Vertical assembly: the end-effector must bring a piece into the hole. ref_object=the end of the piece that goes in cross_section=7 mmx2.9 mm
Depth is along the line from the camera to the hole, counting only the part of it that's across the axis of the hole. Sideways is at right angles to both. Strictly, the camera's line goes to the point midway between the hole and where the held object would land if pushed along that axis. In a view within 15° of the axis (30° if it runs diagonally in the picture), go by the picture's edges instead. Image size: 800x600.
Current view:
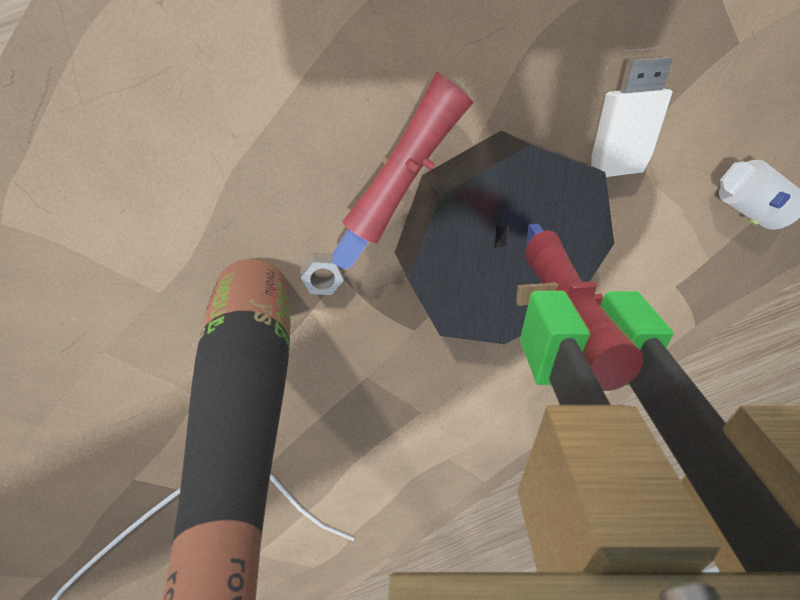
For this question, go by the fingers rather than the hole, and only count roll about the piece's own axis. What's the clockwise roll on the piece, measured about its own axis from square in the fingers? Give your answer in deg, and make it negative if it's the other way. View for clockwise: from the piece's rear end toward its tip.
-5
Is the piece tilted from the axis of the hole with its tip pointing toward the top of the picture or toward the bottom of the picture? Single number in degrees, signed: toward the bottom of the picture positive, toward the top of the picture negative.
-10
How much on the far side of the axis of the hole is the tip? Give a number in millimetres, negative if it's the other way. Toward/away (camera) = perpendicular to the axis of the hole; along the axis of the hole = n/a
6.5
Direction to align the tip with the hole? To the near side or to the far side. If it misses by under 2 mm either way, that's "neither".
Near side
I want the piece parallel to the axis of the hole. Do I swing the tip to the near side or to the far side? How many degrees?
Near side, 9°
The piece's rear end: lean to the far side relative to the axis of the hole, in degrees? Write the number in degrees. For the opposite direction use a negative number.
-9
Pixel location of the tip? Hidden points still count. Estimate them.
x=530, y=230
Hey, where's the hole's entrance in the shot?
x=501, y=237
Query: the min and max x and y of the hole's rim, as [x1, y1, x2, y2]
[494, 224, 508, 248]
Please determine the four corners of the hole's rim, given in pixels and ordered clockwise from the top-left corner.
x=496, y=226, x=508, y=224, x=505, y=246, x=494, y=248
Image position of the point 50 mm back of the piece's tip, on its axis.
x=591, y=329
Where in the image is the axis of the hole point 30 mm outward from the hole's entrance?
x=550, y=284
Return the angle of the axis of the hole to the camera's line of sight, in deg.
37°
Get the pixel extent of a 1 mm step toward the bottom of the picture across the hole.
3.2
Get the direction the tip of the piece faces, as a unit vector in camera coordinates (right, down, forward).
[0.00, -0.59, 0.81]
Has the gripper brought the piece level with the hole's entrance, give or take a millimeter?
Yes
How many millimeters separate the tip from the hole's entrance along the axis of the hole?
0.9 mm
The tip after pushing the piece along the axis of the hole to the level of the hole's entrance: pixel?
x=529, y=229
